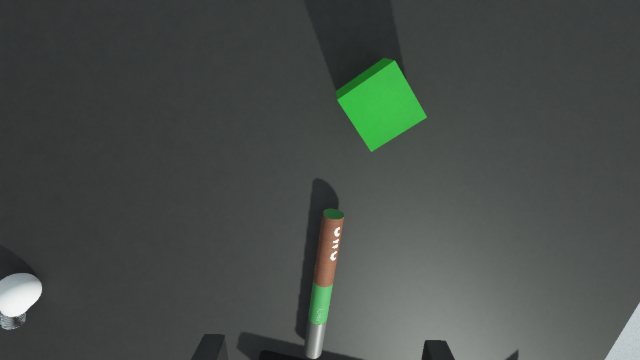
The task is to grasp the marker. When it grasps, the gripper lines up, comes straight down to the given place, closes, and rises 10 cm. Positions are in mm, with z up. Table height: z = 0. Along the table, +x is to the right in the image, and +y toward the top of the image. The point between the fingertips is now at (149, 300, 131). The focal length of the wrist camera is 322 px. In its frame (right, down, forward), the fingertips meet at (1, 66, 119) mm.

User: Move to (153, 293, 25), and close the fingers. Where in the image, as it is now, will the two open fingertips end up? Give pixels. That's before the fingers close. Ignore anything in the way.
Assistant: (280, 224) and (384, 227)

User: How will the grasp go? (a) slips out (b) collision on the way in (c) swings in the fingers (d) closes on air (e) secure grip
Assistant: d
